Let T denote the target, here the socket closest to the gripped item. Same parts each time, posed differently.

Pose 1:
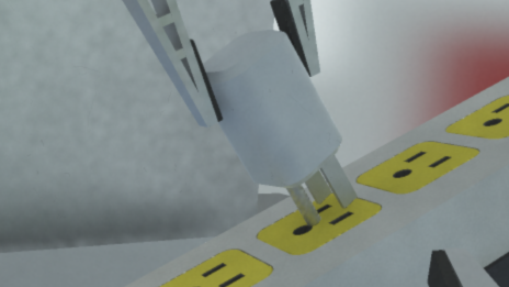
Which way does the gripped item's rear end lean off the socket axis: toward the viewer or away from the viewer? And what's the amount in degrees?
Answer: toward, 5°
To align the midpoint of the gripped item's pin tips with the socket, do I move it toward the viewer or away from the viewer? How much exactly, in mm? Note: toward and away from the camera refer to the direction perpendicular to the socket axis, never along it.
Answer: toward, 1.9 mm

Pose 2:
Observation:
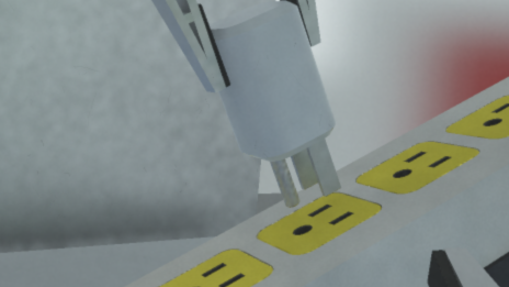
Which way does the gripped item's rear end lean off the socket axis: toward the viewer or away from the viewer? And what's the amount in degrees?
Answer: 0°
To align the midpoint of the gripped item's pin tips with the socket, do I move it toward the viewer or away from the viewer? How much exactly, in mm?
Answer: 0.0 mm

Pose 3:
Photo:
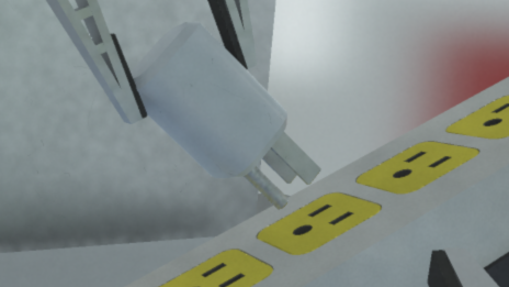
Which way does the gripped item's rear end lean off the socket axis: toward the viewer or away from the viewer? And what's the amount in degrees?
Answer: toward, 3°
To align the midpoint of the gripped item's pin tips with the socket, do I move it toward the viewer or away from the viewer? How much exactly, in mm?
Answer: away, 4.7 mm

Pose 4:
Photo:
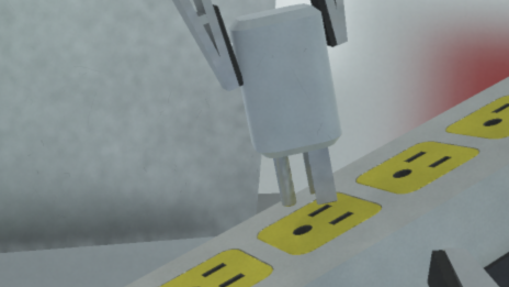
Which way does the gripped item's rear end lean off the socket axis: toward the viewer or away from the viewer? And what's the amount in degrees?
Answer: away, 4°
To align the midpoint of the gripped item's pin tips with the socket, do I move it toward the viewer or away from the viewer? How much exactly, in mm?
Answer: toward, 1.8 mm

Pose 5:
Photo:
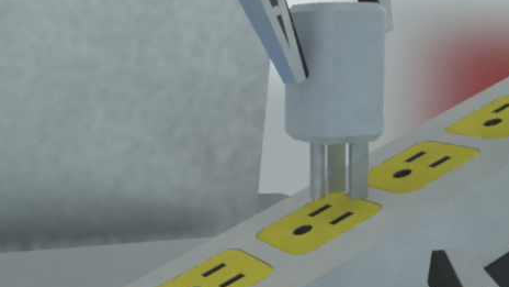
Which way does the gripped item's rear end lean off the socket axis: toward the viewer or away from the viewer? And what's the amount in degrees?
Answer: away, 10°
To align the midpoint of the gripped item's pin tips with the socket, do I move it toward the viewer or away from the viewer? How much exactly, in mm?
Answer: toward, 2.5 mm

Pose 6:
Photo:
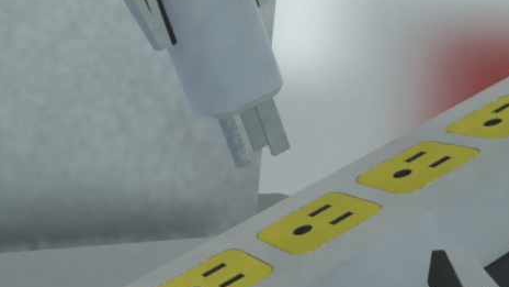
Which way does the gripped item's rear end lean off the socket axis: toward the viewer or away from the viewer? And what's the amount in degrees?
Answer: 0°
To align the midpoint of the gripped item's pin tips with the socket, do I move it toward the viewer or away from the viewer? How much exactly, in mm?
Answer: toward, 5.6 mm

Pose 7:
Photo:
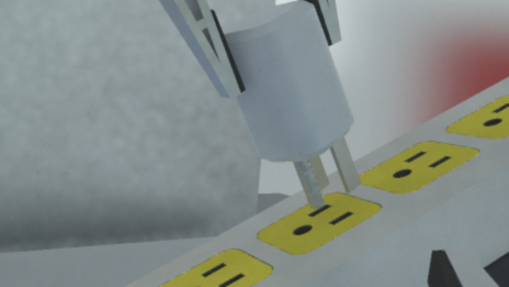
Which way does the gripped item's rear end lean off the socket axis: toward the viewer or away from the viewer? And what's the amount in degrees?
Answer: toward, 1°
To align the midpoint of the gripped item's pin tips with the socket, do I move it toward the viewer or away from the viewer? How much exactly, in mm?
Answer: away, 1.3 mm

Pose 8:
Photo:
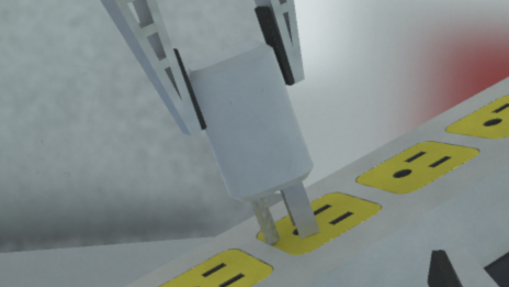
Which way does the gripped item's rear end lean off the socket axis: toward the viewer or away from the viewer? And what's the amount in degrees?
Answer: away, 2°
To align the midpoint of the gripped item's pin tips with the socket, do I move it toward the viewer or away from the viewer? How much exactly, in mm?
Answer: away, 4.0 mm
